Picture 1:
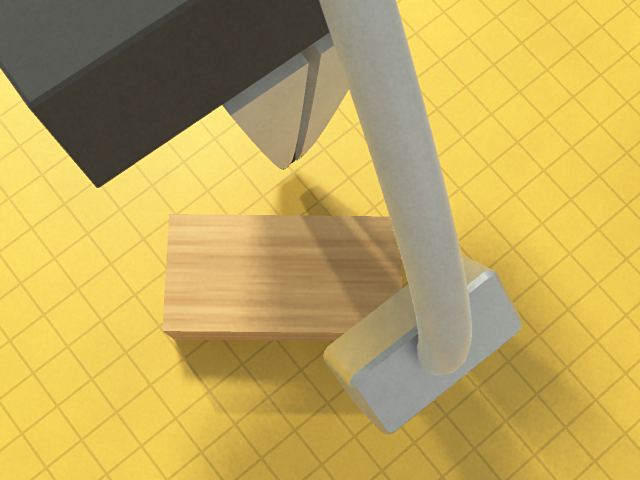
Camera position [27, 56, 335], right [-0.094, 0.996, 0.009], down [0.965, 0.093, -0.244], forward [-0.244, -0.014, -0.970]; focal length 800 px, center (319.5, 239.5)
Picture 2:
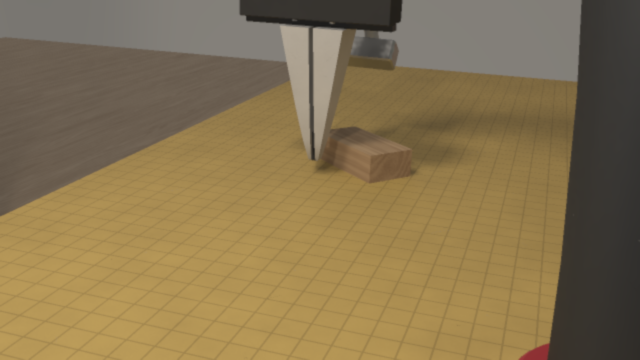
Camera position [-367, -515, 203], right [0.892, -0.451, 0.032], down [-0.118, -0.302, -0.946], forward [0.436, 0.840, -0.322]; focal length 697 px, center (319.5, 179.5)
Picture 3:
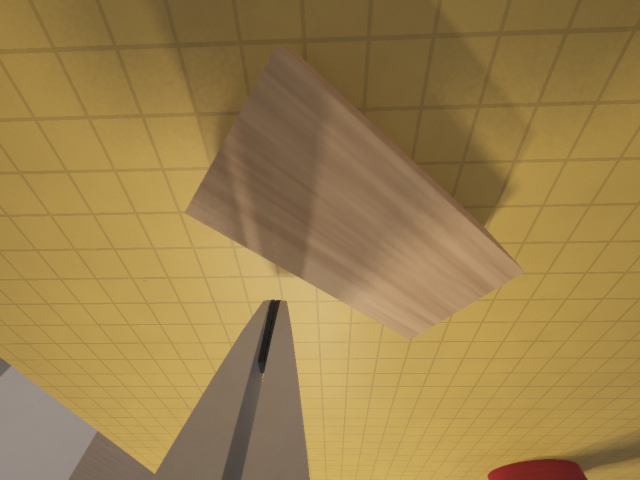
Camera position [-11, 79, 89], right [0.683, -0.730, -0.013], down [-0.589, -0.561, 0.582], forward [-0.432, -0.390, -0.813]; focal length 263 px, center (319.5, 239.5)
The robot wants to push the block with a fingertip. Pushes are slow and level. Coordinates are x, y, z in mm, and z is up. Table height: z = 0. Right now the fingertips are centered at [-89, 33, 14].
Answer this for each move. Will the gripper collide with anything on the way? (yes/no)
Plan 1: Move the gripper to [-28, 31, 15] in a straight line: yes
